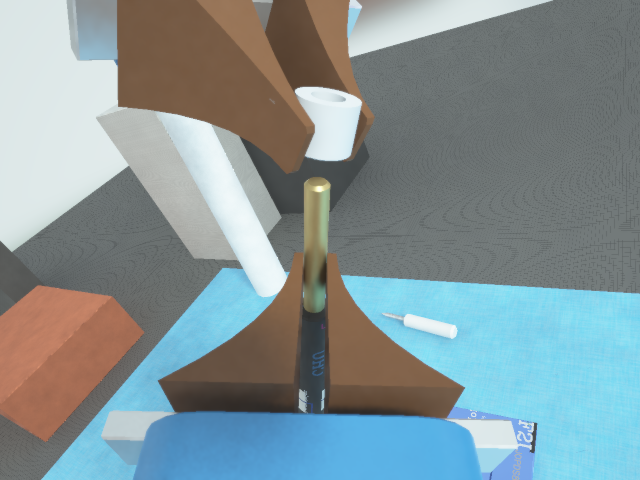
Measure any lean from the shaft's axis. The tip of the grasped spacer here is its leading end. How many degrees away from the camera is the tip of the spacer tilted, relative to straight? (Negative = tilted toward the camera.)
-5°
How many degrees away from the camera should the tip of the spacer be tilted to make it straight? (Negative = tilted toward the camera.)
5°
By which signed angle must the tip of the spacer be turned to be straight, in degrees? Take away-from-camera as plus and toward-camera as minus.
+5°
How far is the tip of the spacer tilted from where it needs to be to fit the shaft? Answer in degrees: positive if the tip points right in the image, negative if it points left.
-8°
